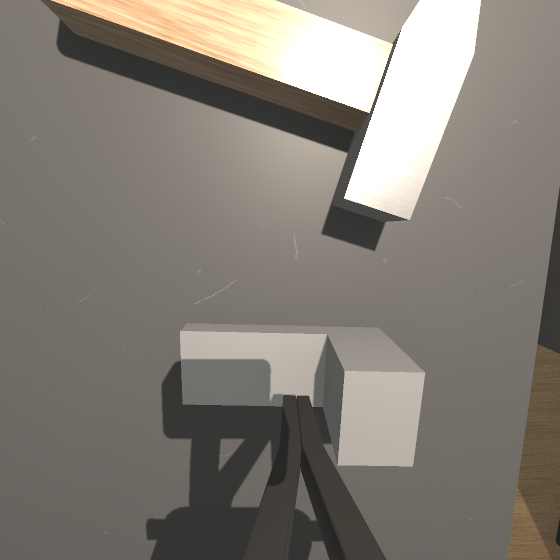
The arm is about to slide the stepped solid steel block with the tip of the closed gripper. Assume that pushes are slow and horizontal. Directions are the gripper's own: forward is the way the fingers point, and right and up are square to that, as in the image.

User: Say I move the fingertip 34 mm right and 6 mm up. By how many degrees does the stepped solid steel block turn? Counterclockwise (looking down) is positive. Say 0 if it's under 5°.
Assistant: 0
